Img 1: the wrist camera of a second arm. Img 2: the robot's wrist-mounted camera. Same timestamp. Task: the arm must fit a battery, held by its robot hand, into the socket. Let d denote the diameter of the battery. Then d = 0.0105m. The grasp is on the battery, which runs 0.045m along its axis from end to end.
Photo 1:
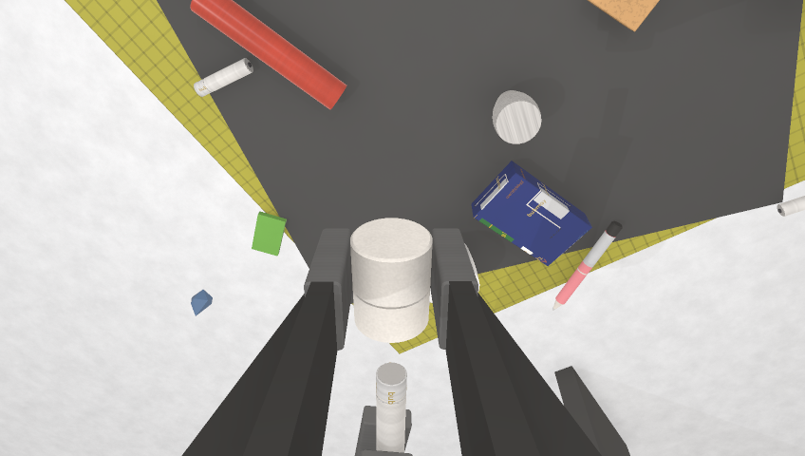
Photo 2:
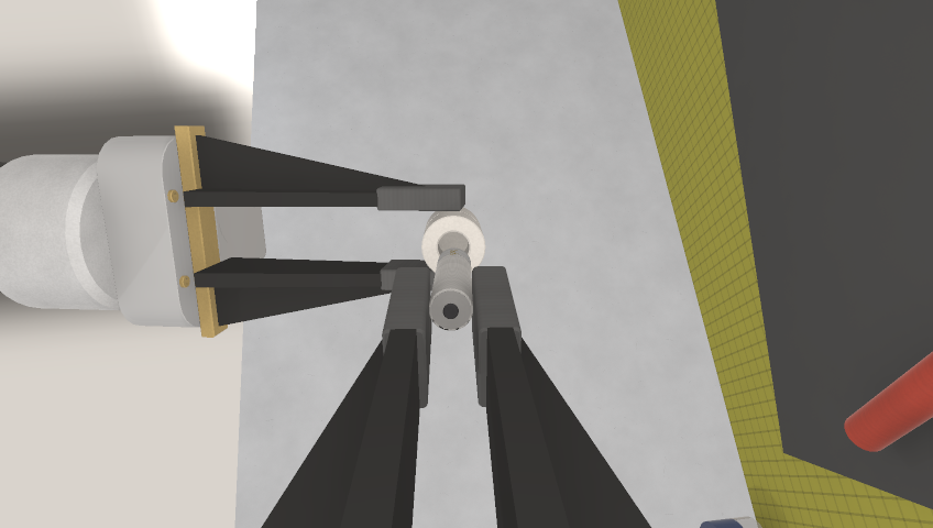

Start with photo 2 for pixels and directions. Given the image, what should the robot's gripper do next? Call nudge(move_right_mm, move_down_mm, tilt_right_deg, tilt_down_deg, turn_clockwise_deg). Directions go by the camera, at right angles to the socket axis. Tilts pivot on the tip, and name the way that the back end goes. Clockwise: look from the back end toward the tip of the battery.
nudge(0.0, -0.1, 2, -1, 0)
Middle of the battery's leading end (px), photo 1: (391, 372)
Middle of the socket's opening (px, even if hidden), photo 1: (391, 317)
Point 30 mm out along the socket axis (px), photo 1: (391, 384)
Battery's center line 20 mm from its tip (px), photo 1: (391, 413)
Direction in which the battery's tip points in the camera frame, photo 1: [0.02, -0.87, -0.48]
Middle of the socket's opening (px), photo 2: (453, 247)
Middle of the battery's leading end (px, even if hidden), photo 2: (454, 264)
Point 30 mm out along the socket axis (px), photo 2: (454, 268)
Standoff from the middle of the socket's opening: 25 mm
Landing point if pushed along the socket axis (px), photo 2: (453, 247)
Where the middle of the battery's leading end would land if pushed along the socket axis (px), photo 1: (391, 317)
